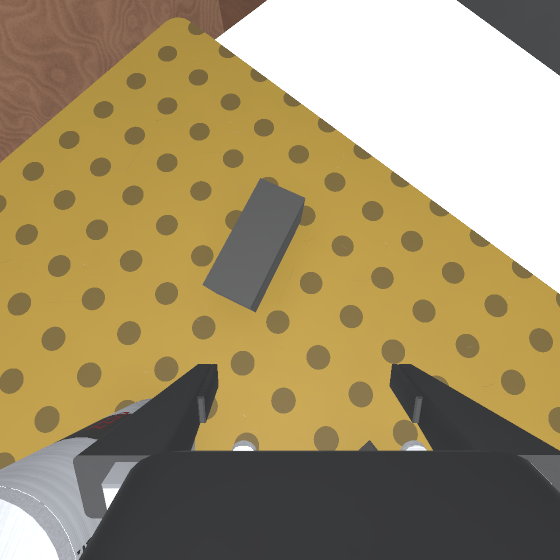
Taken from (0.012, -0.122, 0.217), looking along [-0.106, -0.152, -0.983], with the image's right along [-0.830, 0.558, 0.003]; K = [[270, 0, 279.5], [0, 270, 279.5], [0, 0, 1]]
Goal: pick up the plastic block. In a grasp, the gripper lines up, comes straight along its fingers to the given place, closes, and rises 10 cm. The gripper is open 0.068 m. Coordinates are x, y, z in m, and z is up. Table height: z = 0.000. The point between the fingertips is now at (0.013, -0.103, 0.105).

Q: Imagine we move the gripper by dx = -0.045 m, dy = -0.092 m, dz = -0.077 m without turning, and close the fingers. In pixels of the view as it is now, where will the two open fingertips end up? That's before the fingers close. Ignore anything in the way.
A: (227, 215) and (318, 215)

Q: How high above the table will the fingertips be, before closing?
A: 0.028 m

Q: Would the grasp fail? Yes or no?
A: No
